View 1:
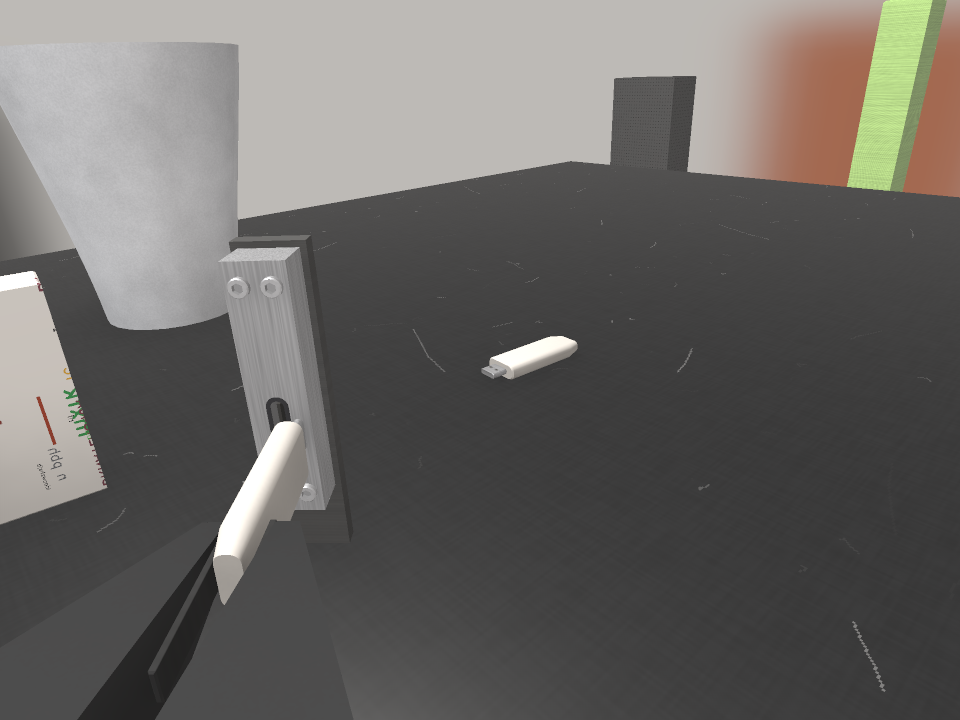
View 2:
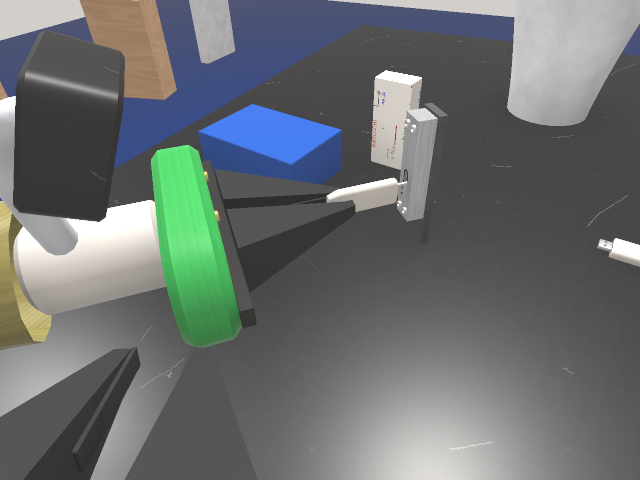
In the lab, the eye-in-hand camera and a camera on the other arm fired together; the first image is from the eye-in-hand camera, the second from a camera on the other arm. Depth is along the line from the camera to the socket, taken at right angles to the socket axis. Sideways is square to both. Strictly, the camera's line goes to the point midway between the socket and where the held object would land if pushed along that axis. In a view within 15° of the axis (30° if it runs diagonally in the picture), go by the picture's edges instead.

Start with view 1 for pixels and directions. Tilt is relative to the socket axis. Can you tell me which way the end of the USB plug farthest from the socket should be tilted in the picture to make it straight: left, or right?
Left
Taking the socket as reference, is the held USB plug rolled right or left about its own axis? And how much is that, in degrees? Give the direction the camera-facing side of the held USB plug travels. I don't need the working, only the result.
right, 2 degrees
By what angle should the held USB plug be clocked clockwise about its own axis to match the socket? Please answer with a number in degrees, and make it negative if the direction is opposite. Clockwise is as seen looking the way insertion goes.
-2
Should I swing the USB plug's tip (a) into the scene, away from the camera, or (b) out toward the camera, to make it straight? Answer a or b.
b
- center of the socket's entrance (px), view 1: (279, 418)
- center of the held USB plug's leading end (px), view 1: (299, 434)
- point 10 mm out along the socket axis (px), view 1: (264, 442)
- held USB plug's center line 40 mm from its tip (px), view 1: (243, 555)
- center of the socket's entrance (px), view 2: (405, 178)
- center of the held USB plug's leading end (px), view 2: (406, 187)
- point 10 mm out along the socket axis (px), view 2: (389, 181)
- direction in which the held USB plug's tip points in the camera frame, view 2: [0.95, -0.23, 0.23]
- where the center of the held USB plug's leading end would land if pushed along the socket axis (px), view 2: (408, 187)
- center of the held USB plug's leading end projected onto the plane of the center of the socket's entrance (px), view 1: (301, 431)
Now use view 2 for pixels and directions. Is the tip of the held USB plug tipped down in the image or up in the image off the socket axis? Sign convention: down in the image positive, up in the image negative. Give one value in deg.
-1
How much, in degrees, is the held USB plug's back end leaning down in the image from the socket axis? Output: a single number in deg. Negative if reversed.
1
